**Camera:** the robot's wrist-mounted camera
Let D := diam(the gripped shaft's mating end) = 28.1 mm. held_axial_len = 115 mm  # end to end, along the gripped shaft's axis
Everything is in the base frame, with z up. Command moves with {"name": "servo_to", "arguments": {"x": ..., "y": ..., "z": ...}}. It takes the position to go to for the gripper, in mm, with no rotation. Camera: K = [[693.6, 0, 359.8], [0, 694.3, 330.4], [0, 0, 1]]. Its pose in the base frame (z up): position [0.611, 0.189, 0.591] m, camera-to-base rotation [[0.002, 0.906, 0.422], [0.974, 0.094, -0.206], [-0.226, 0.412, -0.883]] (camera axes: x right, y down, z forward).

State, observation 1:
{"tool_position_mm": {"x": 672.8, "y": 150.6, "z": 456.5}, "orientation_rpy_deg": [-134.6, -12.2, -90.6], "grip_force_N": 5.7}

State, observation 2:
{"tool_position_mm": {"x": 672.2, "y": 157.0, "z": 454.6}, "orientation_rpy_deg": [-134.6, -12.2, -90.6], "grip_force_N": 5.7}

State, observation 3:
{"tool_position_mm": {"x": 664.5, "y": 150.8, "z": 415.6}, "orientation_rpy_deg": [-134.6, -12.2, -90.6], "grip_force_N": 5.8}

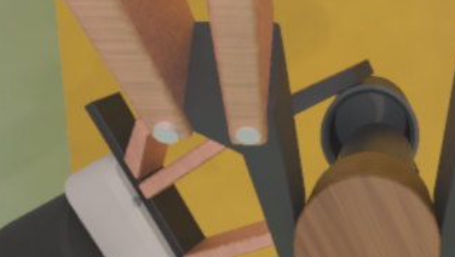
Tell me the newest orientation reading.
[-134.6, -12.2, -90.6]
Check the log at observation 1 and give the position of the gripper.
{"x": 672.8, "y": 150.6, "z": 456.5}
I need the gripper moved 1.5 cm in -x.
{"name": "servo_to", "arguments": {"x": 649.5, "y": 150.8, "z": 415.6}}
